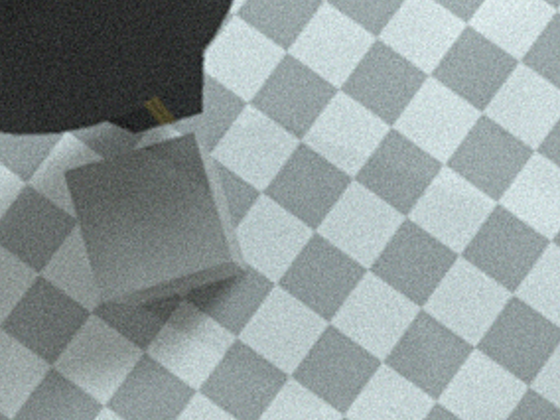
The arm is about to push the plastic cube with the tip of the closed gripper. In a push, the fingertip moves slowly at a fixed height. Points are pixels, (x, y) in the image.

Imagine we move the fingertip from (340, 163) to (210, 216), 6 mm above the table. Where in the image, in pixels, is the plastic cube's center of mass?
(163, 225)

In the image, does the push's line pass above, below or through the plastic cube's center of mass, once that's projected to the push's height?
Through it

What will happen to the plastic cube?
It slides along with almost no turn.
